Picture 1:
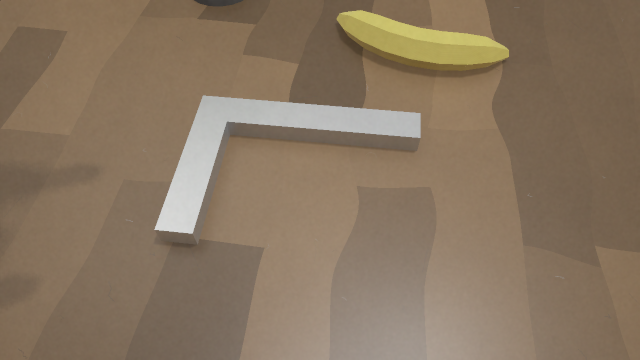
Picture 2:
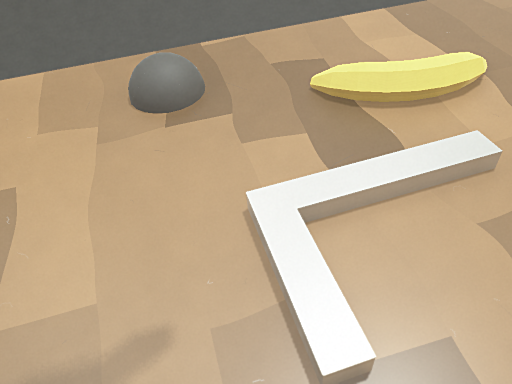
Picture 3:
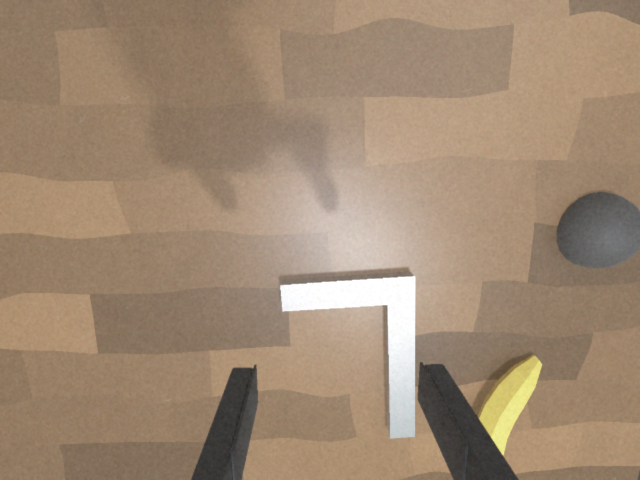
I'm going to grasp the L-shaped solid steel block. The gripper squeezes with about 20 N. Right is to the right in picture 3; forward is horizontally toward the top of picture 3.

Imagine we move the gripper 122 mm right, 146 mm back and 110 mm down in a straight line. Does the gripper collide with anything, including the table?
No
